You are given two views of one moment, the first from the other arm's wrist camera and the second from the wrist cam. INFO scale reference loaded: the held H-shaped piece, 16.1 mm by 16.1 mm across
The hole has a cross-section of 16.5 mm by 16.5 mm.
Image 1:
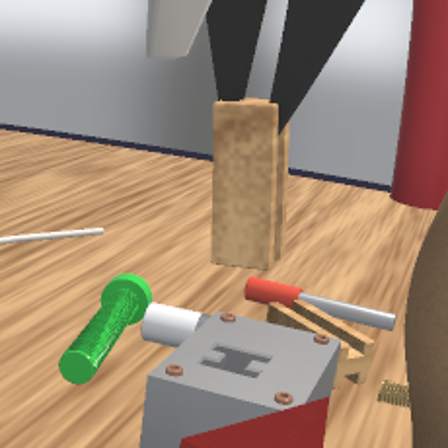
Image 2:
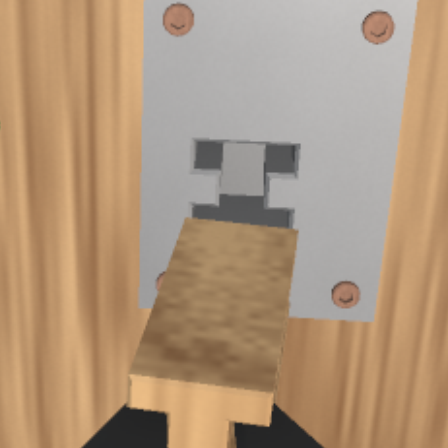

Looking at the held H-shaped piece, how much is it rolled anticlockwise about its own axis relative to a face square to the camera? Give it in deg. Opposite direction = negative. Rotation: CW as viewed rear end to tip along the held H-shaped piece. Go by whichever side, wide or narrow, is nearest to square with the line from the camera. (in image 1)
-17

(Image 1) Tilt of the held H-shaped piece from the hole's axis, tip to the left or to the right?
right
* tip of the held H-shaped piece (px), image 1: (248, 260)
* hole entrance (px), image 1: (235, 359)
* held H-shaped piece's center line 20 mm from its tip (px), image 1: (250, 187)
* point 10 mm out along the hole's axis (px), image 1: (240, 326)
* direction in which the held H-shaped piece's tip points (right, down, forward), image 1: [0.02, 0.97, 0.26]
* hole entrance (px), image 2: (242, 191)
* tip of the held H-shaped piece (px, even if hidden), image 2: (237, 272)
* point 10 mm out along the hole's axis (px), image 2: (241, 216)
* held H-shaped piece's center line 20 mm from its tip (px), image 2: (220, 341)
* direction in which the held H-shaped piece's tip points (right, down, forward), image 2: [0.19, -0.49, 0.85]
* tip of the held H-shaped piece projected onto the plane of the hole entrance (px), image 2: (241, 191)
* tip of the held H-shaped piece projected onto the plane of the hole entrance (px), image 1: (234, 359)
